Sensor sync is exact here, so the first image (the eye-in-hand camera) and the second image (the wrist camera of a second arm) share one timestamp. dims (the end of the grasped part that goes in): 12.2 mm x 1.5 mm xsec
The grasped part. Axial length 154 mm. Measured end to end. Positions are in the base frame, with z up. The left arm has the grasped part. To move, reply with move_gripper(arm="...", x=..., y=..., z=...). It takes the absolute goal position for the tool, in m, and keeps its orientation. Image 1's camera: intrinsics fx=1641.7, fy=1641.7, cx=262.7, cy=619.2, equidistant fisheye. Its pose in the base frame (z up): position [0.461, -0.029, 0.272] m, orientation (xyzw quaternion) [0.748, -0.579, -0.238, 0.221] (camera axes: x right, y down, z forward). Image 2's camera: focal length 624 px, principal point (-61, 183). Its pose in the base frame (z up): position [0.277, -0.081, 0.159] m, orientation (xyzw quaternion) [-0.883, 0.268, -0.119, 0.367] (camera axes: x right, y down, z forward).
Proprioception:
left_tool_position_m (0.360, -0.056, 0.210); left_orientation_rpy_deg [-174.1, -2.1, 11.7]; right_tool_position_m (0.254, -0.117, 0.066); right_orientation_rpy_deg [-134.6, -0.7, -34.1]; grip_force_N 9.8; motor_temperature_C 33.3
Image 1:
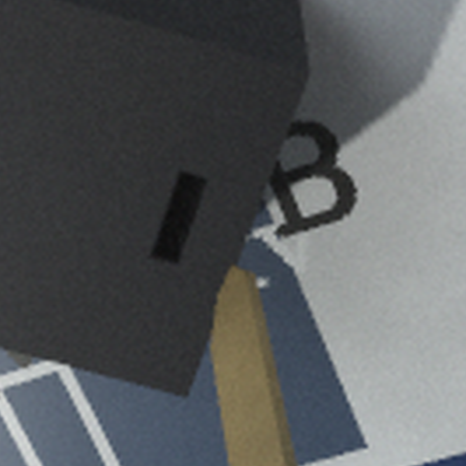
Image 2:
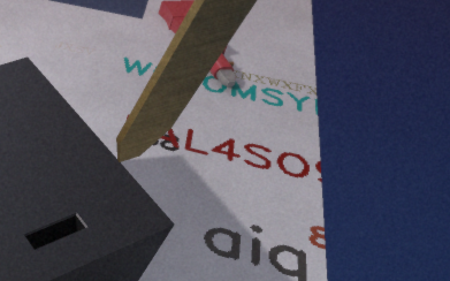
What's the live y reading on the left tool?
-0.056 m
